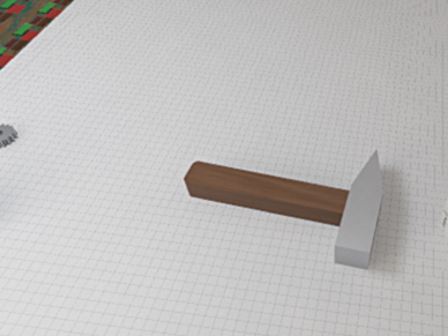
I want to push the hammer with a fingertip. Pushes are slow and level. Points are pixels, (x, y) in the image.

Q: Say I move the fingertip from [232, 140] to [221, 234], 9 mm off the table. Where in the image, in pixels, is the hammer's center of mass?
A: [354, 211]

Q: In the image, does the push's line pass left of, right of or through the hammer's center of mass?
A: Left of it

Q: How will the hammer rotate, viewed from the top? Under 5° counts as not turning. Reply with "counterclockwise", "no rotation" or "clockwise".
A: counterclockwise
